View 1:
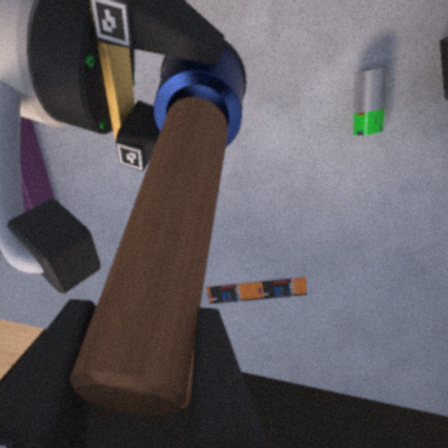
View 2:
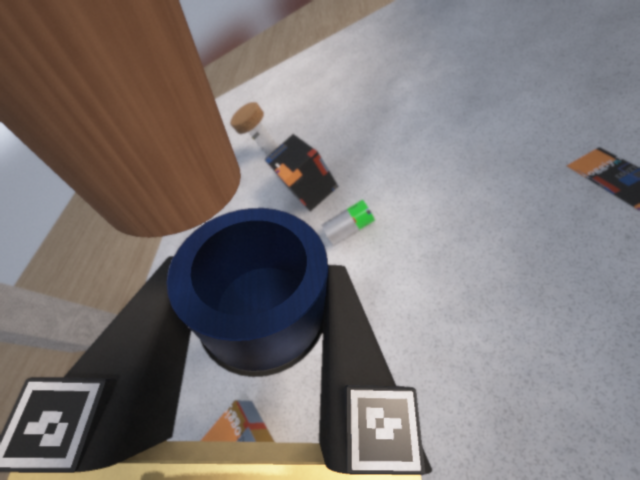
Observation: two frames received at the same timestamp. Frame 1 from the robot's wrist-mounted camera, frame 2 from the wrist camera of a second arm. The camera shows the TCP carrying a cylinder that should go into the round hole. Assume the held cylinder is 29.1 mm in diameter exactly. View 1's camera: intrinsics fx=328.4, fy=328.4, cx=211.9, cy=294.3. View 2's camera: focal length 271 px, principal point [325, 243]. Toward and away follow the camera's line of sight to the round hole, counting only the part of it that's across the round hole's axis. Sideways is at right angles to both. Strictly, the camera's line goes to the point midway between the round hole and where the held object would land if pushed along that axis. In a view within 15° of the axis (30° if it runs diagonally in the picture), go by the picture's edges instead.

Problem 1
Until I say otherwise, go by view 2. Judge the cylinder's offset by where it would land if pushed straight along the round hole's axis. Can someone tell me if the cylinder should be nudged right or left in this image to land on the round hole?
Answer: It should be nudged right.
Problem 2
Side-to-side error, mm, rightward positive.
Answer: -9.9 mm
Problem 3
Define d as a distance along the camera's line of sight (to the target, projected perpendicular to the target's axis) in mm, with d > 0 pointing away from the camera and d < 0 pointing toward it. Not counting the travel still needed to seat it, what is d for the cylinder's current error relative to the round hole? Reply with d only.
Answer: 7.1
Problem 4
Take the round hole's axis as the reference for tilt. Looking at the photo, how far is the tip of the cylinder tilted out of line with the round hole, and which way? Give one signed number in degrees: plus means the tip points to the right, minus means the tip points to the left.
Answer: 5°
